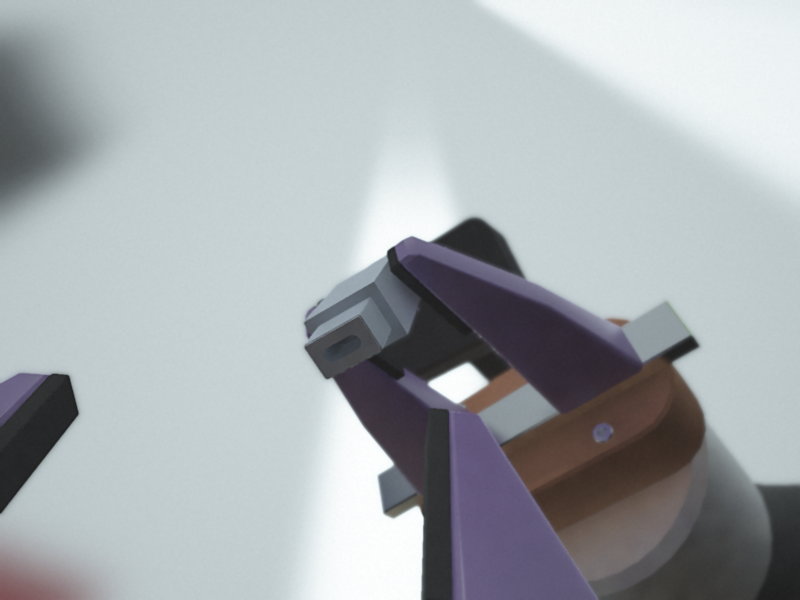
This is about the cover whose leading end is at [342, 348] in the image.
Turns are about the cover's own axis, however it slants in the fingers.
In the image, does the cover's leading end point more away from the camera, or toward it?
toward
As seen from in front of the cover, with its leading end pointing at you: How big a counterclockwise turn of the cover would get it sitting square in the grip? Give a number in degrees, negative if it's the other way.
+6
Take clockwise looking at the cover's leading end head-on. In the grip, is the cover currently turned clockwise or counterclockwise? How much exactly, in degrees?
clockwise, 6 deg
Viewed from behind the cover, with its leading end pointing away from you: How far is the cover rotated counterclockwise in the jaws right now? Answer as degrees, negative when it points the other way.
+6
